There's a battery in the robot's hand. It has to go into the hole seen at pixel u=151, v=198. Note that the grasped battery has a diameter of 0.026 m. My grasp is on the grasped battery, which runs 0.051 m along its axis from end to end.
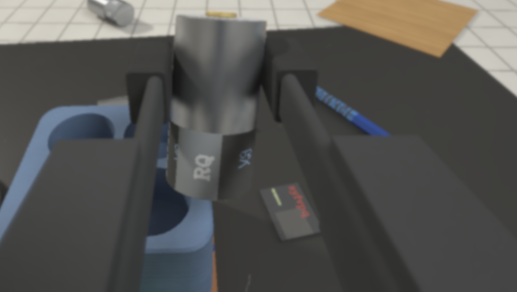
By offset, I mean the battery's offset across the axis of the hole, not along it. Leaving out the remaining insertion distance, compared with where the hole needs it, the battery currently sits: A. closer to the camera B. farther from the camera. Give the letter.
A
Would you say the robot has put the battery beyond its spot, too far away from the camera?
No
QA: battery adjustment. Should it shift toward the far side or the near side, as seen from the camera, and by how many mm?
Far side, 10 mm
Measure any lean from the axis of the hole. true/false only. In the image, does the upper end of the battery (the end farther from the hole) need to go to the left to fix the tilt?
true
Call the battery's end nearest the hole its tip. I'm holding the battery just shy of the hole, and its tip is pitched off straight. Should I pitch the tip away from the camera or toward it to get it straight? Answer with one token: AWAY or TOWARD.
AWAY
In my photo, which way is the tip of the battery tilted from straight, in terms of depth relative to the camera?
Toward the camera
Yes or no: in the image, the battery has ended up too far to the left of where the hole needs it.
No
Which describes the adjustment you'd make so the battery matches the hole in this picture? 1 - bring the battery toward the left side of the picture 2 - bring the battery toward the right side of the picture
1
